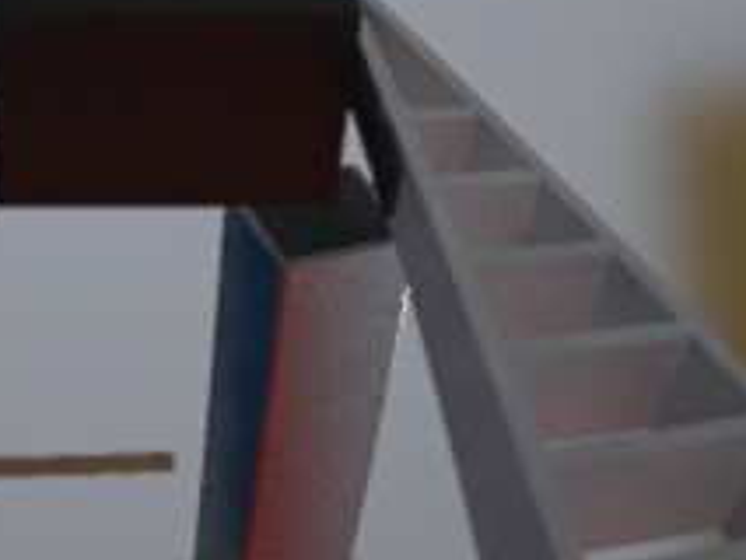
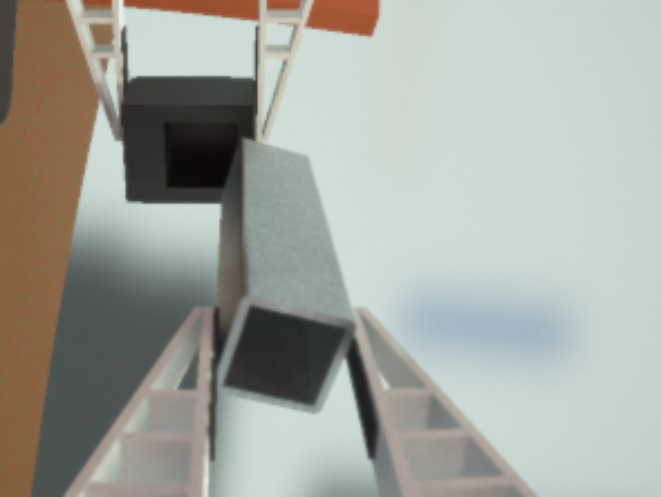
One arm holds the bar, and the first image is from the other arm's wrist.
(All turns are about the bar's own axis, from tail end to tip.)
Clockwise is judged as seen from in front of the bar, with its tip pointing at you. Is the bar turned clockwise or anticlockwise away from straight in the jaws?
anticlockwise
